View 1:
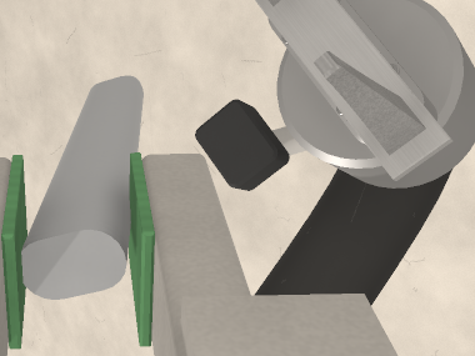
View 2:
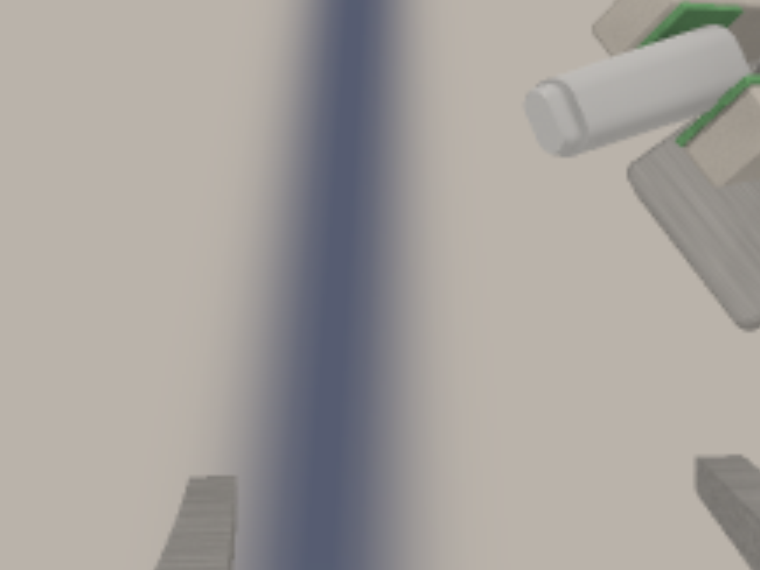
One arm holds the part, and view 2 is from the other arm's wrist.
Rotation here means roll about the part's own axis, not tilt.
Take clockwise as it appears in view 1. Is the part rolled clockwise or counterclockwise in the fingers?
counterclockwise
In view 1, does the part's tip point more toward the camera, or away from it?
away
